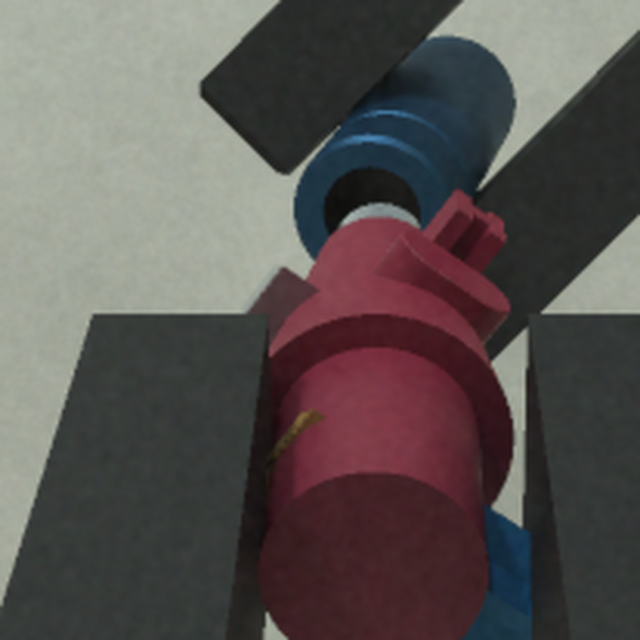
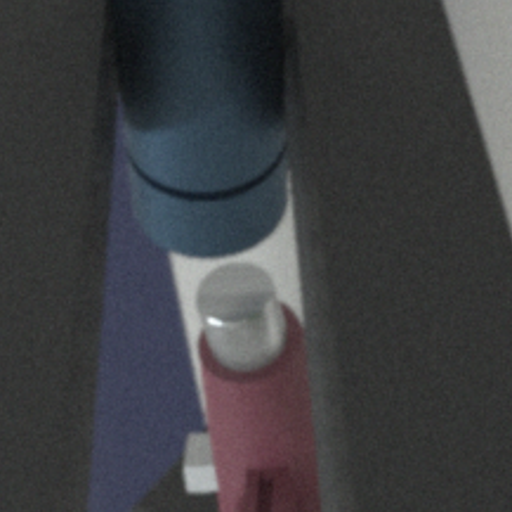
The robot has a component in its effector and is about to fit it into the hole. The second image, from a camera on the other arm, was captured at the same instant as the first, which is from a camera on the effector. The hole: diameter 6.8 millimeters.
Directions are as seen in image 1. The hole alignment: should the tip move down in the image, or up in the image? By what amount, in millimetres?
0 mm
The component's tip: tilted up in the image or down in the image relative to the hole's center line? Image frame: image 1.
up
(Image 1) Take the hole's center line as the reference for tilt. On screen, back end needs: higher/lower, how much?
Higher, 4°
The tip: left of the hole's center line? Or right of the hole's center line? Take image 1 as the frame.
right
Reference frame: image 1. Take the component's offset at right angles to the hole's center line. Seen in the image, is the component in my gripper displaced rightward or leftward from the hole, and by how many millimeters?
Rightward, 2 mm
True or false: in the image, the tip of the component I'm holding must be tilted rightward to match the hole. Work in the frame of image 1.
True
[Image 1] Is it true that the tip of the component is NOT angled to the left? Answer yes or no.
no
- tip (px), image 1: (380, 245)
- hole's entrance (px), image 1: (371, 215)
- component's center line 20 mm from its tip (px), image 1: (377, 369)
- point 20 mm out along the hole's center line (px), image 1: (311, 303)
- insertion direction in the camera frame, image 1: [0.14, -0.34, 0.93]
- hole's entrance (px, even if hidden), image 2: (211, 199)
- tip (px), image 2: (233, 291)
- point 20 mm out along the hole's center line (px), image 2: (222, 362)
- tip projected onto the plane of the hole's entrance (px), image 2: (229, 218)
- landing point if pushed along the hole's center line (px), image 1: (402, 210)
